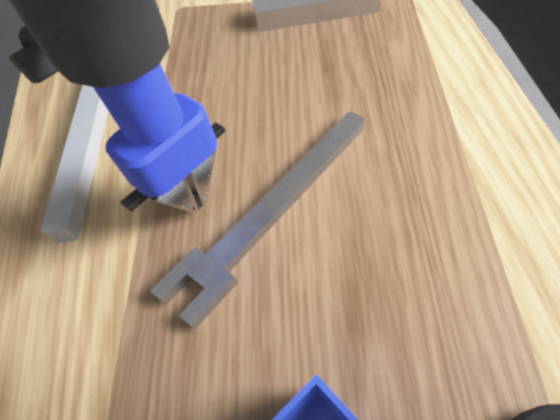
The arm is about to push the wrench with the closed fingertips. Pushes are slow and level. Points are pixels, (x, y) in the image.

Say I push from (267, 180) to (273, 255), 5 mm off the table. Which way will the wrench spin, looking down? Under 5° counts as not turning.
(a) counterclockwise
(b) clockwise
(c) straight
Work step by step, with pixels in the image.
In the image, it goes mostly down.
The center of mass is at (269, 210).
The push's line passes through the center of mass.
Pushing down, through the center of mass, slides it with almost no turn.
Answer: c
